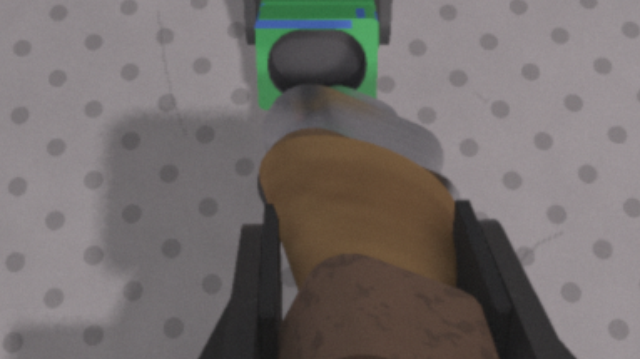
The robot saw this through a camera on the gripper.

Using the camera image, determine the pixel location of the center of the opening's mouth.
(317, 65)
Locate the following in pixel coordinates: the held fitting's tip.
(350, 125)
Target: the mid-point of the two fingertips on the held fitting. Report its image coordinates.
(365, 249)
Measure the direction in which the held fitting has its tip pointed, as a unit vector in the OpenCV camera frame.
[-0.03, -0.44, 0.90]
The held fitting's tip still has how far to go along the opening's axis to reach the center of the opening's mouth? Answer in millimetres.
23.3 mm
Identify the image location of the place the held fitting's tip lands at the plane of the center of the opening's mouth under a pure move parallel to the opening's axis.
(345, 64)
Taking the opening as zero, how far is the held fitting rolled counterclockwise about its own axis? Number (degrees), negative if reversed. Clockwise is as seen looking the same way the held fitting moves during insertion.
-25
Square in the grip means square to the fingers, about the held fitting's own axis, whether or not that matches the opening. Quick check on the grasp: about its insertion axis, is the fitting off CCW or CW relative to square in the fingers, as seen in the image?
CW
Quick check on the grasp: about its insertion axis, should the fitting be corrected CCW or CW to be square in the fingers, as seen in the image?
CCW
